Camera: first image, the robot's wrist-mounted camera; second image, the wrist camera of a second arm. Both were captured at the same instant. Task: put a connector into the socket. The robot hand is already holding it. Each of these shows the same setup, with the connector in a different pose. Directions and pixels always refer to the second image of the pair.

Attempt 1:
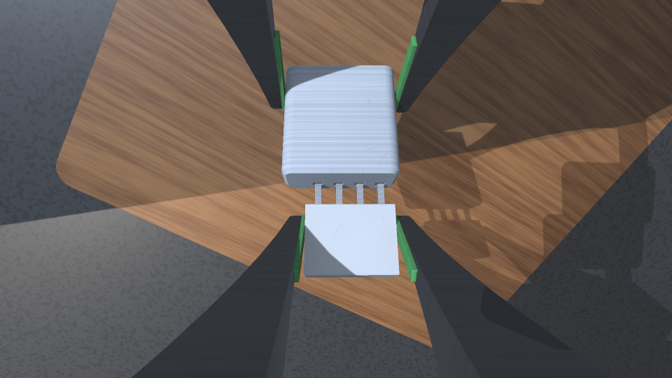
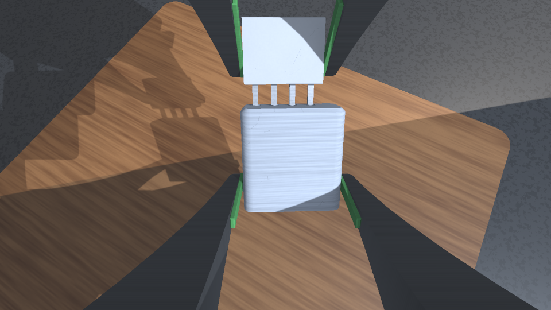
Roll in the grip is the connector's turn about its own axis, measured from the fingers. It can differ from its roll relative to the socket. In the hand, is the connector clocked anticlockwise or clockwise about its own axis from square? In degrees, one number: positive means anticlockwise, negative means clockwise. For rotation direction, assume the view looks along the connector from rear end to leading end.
0
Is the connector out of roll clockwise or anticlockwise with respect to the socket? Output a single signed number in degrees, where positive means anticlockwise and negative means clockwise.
0
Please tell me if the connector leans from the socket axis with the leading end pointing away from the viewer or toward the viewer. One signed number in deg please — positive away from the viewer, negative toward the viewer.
0
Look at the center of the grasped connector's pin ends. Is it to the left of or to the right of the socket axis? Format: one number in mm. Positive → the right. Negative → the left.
0
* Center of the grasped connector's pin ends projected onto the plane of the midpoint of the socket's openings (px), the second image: [282, 105]
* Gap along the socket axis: 0 mm

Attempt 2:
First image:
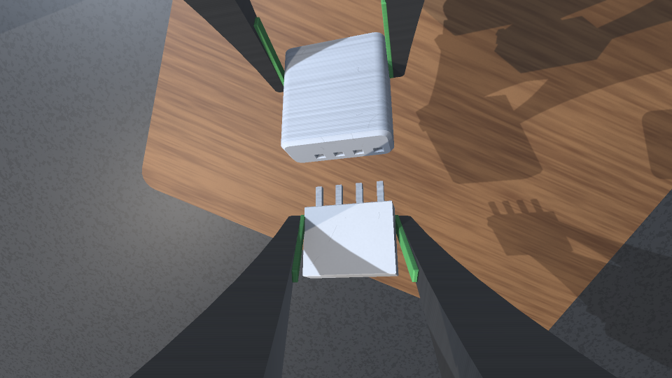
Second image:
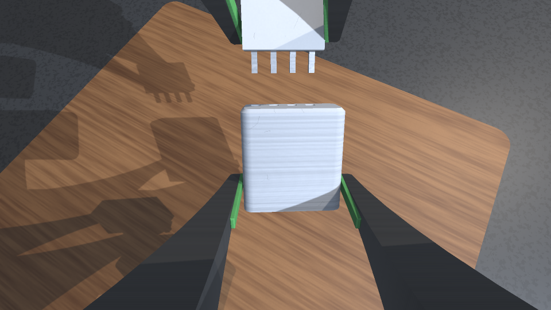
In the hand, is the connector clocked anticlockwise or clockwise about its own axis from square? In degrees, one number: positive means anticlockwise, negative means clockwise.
15
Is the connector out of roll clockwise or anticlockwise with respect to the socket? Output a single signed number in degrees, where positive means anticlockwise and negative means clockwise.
0
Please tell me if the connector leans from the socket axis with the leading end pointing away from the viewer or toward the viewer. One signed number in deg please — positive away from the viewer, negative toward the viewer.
0
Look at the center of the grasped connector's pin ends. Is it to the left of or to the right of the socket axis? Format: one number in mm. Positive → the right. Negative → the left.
0
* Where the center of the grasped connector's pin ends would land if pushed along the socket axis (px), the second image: [282, 105]
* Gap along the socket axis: 14 mm

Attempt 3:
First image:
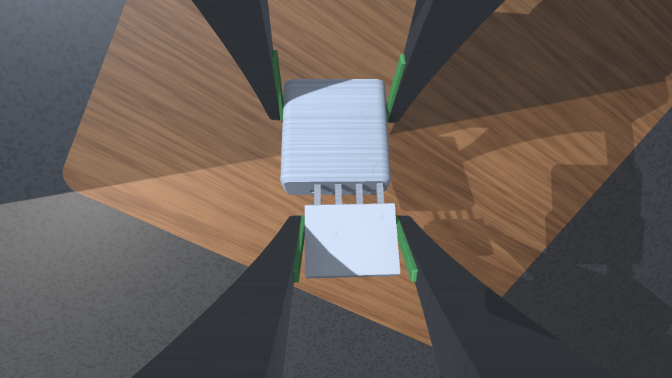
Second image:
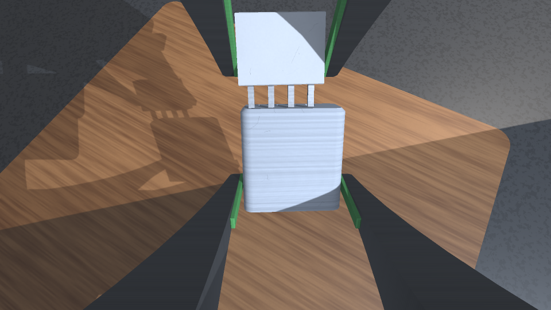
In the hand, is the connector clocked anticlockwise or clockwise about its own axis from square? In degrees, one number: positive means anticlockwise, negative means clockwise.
0
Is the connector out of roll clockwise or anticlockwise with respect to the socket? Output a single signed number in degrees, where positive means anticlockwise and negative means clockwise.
0
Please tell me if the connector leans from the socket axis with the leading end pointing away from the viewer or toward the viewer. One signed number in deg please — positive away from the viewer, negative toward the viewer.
0
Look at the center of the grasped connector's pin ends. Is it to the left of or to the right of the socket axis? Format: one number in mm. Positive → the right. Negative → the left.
-1
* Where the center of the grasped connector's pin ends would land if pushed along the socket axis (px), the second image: [281, 107]
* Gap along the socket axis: 0 mm
